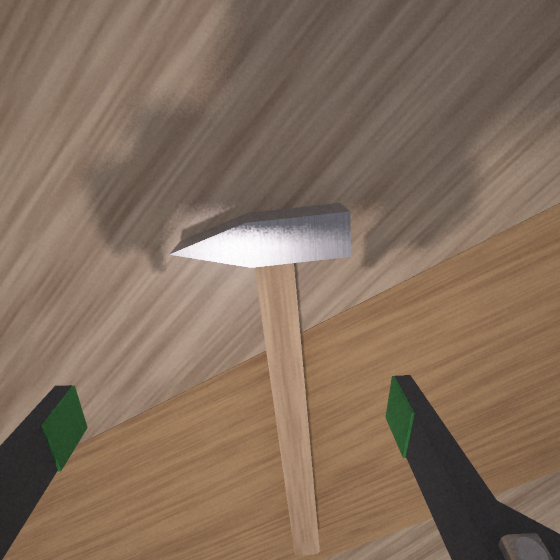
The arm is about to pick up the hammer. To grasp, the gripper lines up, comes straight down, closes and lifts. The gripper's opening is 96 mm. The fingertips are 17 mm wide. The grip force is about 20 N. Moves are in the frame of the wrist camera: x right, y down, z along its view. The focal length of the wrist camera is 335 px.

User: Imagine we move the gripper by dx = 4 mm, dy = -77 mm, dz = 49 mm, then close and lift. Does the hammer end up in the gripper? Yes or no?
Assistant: No

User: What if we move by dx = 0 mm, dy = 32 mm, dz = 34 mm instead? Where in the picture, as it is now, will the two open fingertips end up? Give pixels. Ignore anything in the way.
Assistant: [131, 453] and [362, 444]

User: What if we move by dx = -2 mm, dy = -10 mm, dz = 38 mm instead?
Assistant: [131, 349] and [356, 343]

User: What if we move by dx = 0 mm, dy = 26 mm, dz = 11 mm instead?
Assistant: [100, 472] and [378, 461]

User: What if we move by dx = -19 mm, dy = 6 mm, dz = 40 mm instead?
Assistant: [91, 385] and [314, 378]

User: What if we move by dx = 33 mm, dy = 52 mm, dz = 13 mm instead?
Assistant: [199, 542] and [468, 529]

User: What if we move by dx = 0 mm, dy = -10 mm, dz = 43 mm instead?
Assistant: [139, 345] and [357, 340]

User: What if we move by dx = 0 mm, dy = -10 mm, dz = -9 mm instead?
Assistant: [62, 382] and [398, 373]
